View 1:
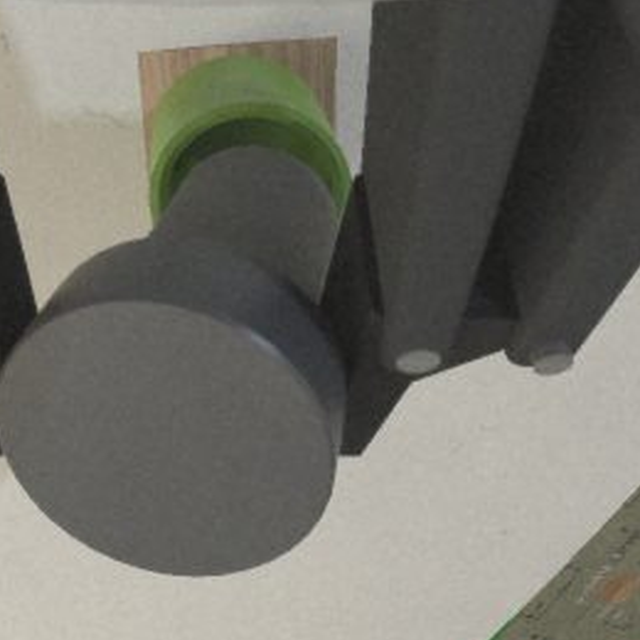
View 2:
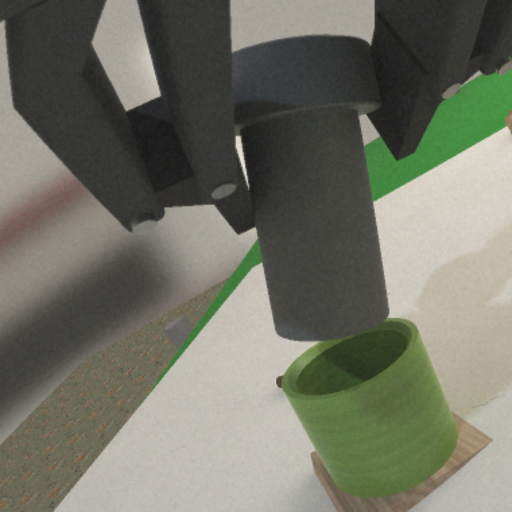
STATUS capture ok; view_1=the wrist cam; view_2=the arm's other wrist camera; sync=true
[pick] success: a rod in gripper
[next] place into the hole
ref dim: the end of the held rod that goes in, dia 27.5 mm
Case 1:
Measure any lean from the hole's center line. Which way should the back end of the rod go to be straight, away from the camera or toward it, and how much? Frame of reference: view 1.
Away from the camera, 4 degrees.
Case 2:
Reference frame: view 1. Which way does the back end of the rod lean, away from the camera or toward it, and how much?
Toward the camera, 4 degrees.
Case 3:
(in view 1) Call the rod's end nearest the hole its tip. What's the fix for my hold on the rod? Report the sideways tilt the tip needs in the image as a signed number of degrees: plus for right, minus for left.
-14°
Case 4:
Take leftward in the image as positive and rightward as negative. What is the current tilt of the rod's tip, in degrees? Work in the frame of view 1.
-14°
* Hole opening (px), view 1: (251, 198)
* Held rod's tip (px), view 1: (255, 223)
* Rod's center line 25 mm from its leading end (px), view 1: (225, 293)
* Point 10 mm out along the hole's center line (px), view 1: (256, 222)
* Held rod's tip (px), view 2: (332, 319)
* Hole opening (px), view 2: (348, 355)
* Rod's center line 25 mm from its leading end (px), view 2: (314, 216)
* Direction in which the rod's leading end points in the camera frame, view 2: [0.17, 0.99, 0.04]
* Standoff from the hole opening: 1.04 cm
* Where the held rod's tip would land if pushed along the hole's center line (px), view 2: (349, 355)
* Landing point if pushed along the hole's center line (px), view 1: (250, 198)
